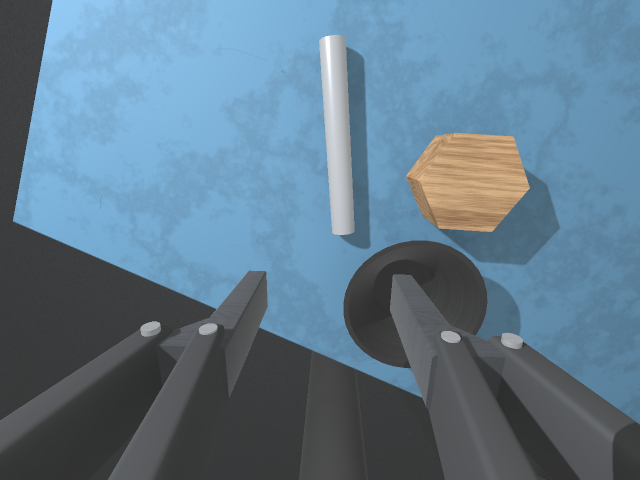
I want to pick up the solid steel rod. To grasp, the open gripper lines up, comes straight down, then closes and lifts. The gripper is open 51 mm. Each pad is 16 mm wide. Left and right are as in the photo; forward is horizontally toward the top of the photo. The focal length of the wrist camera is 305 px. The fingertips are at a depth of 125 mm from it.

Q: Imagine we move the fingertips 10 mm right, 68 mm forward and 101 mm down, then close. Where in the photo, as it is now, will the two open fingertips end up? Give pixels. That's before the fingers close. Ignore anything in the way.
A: (308, 130) and (385, 131)

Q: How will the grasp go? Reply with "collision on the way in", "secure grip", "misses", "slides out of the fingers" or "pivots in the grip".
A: secure grip

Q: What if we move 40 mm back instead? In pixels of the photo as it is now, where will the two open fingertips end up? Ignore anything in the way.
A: (271, 370) and (385, 374)

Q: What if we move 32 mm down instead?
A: (279, 262) and (379, 264)
